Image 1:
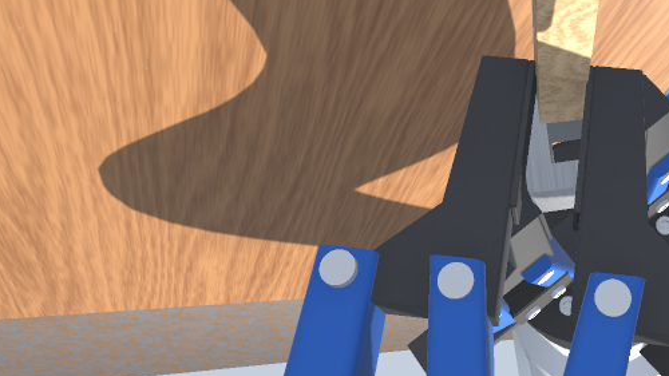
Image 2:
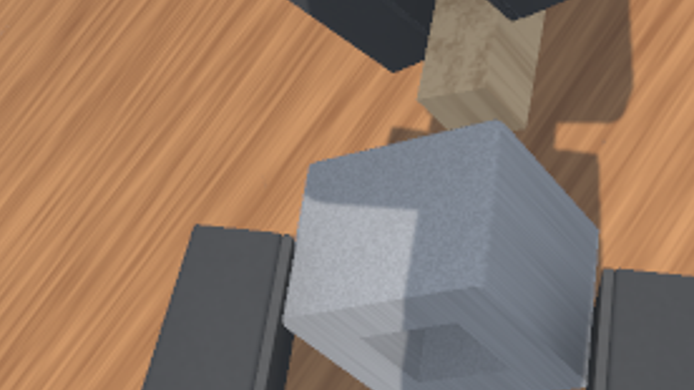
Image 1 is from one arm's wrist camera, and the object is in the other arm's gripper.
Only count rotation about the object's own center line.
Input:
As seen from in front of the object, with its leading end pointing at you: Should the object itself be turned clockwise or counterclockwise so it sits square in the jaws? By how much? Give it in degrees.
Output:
Counterclockwise, 31°
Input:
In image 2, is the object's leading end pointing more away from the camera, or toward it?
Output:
Away
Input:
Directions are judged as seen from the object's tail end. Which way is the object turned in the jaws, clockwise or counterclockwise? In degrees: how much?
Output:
Counterclockwise, 31°
